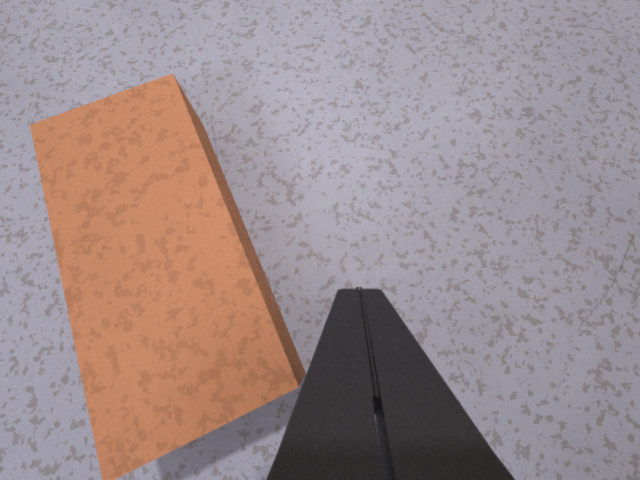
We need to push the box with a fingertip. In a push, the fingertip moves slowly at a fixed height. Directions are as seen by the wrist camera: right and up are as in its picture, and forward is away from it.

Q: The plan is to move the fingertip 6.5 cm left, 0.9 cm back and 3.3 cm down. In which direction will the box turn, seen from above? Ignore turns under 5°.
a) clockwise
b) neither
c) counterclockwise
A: a

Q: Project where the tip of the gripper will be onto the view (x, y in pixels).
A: [124, 422]

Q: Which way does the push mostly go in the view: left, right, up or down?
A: left

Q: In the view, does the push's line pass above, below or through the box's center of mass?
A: Below it

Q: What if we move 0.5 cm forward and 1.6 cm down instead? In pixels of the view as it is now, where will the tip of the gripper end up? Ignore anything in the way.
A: [356, 342]

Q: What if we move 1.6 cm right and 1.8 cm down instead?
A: [411, 355]

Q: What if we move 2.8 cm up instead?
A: [358, 204]
